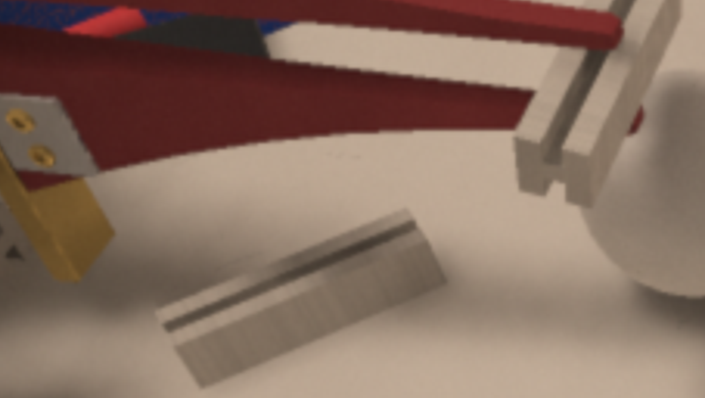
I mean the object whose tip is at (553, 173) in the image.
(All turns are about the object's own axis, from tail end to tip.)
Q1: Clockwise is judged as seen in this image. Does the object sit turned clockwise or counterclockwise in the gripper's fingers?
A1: clockwise
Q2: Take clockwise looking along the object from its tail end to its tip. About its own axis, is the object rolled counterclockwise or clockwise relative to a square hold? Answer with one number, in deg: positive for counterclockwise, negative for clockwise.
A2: 11
